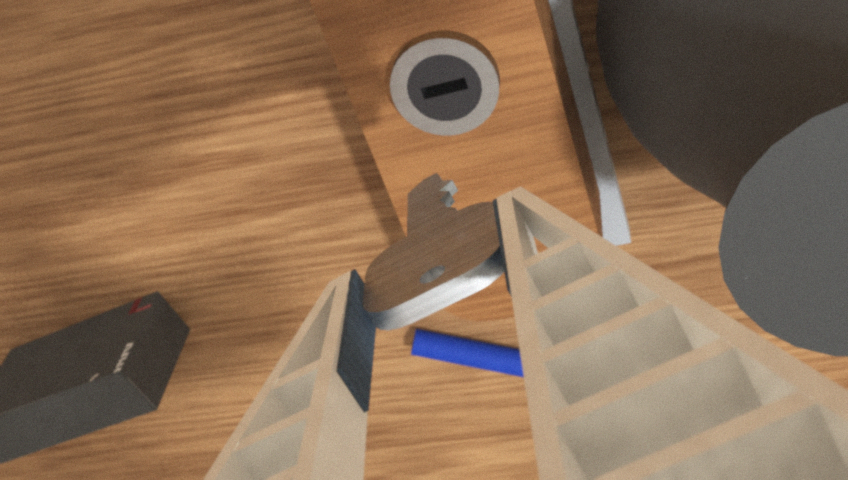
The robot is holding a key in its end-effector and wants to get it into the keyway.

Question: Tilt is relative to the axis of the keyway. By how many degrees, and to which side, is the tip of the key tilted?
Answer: 4° to the left
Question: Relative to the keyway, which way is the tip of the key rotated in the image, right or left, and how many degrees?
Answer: Left, 4 degrees
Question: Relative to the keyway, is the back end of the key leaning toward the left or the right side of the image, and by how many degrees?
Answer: Toward the right side, 4 degrees
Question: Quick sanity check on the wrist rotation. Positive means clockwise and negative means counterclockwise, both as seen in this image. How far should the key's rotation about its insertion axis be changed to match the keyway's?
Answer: 11°
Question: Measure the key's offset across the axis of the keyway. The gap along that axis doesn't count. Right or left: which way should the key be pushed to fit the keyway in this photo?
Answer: It should be pushed to the left.
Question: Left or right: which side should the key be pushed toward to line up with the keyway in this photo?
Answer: left
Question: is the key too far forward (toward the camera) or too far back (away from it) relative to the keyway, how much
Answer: too far back, 1 mm
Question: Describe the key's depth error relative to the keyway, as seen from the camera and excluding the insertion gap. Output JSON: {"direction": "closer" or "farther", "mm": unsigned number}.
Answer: {"direction": "farther", "mm": 1}
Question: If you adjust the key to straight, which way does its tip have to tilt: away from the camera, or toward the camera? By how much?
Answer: Toward the camera, 14 degrees
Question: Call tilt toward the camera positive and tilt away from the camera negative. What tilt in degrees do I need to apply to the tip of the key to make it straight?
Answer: +14°
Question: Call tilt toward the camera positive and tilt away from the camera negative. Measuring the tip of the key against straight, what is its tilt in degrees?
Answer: -14°
